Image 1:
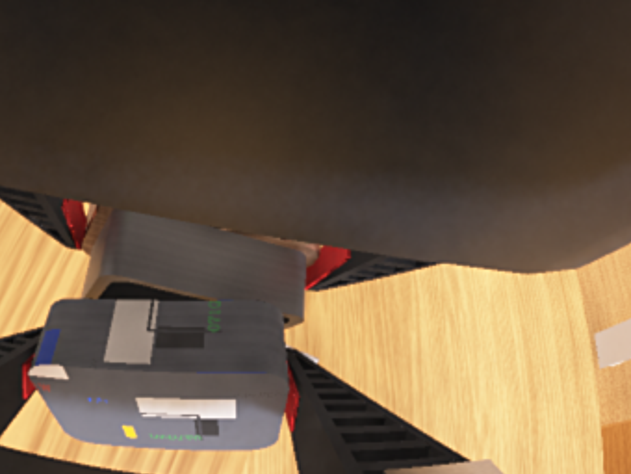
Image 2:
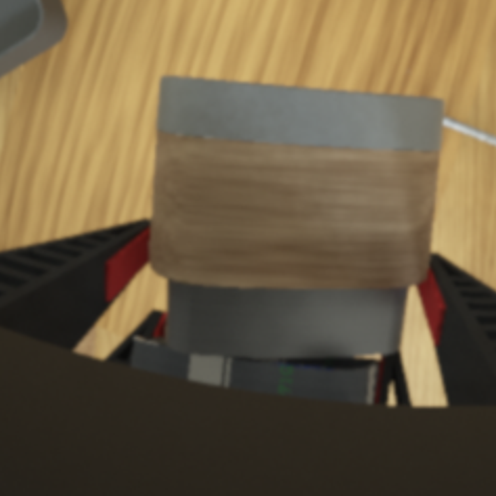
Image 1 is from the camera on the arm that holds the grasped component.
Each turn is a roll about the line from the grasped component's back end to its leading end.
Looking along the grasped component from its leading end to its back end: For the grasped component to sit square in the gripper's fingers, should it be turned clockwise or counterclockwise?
Counterclockwise
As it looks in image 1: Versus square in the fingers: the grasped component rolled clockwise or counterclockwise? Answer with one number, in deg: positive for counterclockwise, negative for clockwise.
5
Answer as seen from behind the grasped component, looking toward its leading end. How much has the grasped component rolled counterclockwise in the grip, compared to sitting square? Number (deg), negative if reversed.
5
